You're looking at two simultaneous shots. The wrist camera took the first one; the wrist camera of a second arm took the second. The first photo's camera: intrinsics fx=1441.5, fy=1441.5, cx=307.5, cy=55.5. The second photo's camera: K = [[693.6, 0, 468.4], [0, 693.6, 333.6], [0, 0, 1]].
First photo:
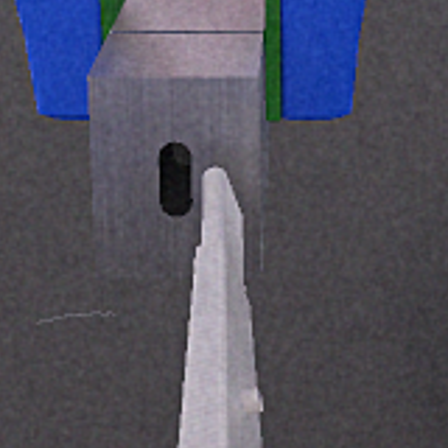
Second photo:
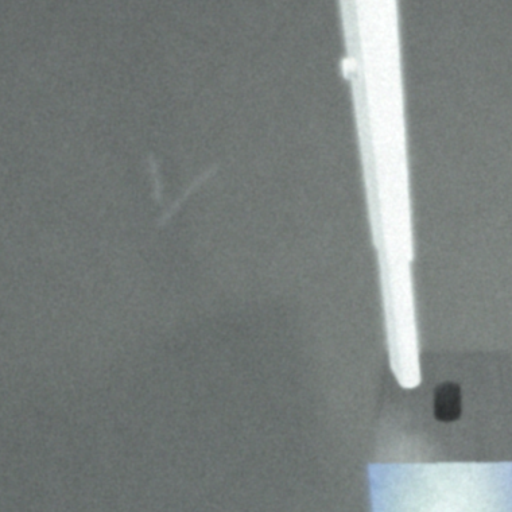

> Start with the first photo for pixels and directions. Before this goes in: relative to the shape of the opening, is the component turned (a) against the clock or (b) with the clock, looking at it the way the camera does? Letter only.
a
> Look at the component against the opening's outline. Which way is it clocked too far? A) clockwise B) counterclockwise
B
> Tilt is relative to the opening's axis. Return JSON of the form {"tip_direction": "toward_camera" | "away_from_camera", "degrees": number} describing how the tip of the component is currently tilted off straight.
{"tip_direction": "toward_camera", "degrees": 7}
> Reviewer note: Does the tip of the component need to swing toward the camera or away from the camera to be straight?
The tip needs to swing 7° away from the camera.
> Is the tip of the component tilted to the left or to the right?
The tip is tilted to the left.
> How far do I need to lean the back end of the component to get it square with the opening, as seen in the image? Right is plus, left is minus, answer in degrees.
-5°
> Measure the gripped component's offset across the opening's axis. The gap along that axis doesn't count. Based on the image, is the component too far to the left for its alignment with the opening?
No
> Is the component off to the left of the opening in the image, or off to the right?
It's off to the right.
